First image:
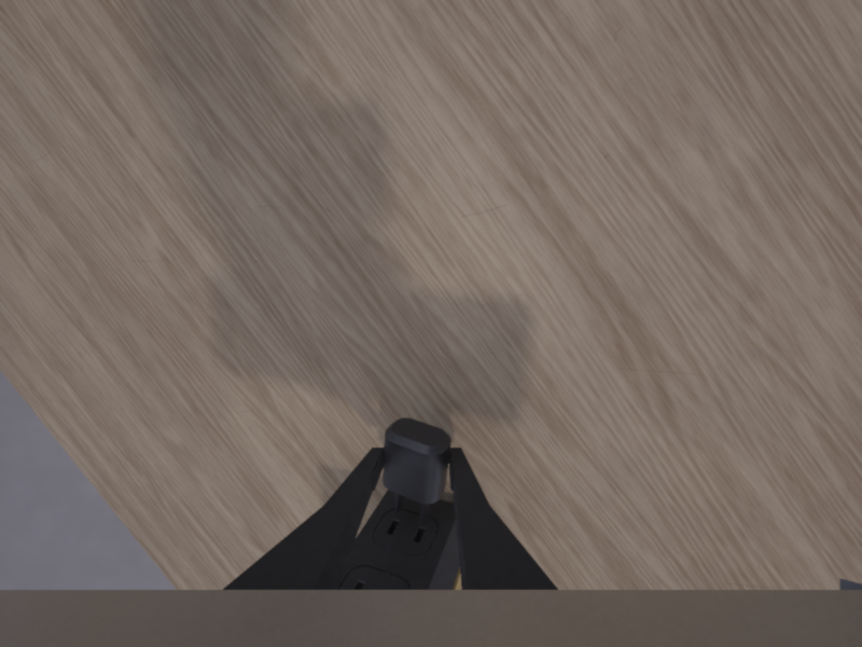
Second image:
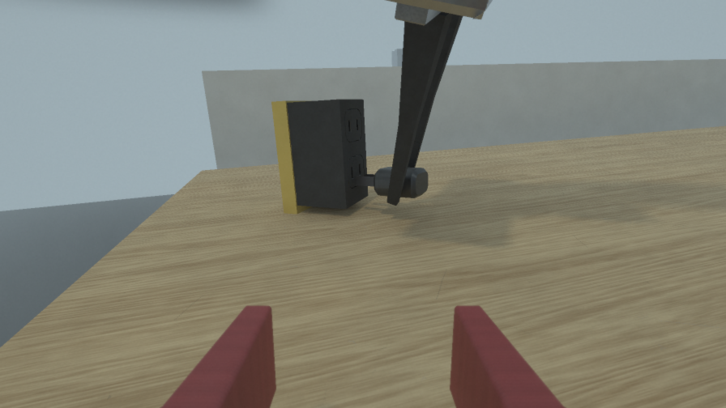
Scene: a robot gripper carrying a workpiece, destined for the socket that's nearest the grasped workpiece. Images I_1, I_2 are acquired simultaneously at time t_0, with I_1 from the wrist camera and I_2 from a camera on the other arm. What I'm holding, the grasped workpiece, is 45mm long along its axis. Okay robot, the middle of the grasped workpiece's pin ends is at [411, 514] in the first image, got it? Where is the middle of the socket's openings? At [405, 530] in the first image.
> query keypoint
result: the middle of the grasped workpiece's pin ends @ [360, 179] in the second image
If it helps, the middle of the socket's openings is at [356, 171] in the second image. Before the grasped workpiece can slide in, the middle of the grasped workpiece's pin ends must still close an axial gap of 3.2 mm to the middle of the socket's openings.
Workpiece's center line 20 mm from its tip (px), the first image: [414, 479]
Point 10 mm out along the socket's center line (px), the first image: [405, 512]
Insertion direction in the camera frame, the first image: [0.01, 0.95, 0.31]
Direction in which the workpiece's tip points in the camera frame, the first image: [-0.09, 0.93, 0.34]
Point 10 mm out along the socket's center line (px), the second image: [369, 171]
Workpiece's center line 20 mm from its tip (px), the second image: [386, 180]
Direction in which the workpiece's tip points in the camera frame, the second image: [-0.87, -0.08, 0.49]
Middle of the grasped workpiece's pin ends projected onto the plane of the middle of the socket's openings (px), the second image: [356, 179]
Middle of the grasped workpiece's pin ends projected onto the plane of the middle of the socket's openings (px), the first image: [411, 520]
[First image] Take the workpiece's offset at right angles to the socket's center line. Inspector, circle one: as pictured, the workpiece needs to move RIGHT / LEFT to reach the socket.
Left
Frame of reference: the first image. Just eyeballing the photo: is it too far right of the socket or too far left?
It's too far right.
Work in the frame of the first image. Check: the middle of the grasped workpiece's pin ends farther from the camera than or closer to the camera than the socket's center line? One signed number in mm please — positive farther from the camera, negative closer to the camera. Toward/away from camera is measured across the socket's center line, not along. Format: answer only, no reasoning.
5.3
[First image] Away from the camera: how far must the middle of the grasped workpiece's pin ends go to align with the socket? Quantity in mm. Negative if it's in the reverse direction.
-5.3
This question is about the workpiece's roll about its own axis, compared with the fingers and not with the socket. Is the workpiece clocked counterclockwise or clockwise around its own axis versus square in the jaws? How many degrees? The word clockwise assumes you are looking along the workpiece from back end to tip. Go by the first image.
23° clockwise
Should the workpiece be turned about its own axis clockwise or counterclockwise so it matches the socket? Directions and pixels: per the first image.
Counterclockwise
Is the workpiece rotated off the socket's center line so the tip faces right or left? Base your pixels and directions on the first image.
Left
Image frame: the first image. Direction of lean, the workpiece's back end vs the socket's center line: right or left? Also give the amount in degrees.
5° right
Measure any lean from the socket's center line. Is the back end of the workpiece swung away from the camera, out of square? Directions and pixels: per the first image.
No
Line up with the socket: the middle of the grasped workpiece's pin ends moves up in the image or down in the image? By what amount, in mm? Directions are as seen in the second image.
5.8 mm up
